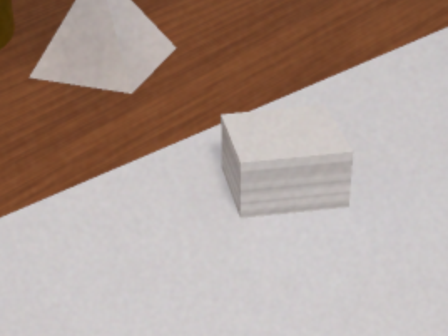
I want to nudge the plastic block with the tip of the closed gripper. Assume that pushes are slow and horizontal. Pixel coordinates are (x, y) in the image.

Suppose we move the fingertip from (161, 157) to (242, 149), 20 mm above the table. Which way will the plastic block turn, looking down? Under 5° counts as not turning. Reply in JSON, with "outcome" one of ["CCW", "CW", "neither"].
{"outcome": "neither"}
